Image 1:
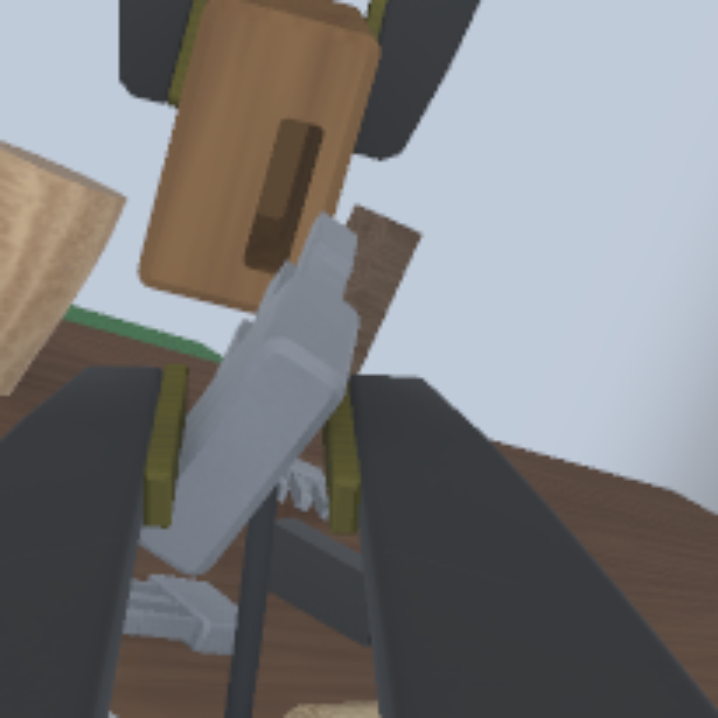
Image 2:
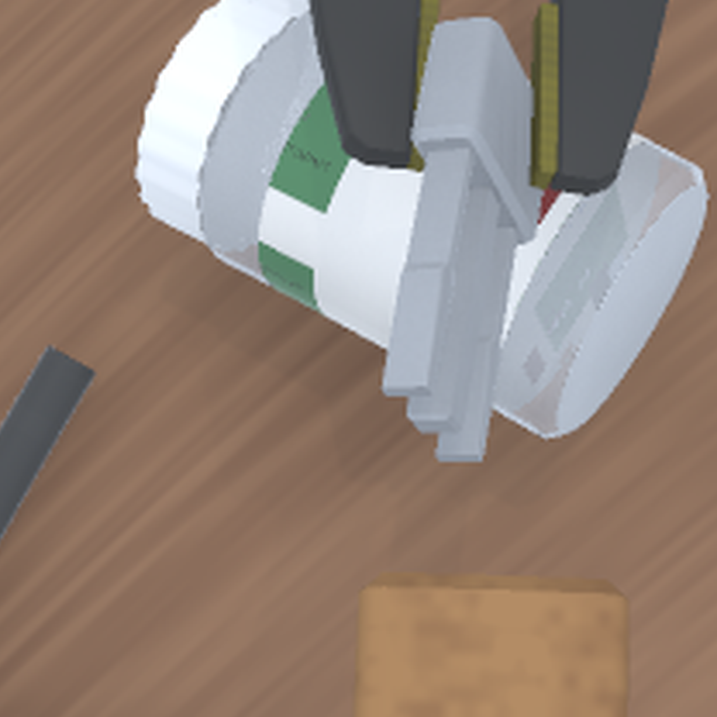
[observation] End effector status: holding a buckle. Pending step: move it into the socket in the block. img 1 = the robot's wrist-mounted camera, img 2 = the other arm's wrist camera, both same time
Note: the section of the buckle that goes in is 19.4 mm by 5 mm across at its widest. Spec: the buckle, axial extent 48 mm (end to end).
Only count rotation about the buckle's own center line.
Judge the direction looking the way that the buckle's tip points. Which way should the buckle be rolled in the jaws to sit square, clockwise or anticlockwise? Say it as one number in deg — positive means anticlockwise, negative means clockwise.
+32
